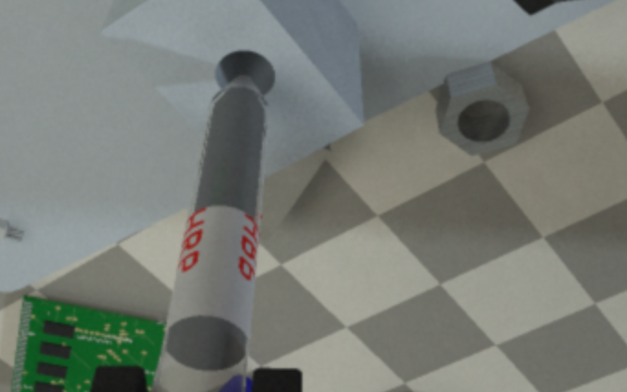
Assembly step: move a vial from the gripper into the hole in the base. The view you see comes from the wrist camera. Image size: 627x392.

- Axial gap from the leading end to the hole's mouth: 2.6 mm
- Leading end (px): [243, 80]
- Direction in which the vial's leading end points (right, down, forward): [0.02, -0.57, 0.82]
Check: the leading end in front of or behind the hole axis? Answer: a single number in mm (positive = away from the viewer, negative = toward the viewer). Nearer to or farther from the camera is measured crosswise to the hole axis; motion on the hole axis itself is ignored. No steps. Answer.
-0.1
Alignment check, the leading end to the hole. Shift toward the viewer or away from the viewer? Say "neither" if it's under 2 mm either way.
neither
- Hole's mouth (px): [245, 75]
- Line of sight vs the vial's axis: 35°
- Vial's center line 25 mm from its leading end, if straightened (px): [235, 141]
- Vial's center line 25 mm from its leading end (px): [234, 141]
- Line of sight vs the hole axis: 34°
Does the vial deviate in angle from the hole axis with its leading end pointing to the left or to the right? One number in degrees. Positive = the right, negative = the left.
0
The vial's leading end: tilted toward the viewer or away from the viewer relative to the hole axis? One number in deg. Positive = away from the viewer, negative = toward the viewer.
0
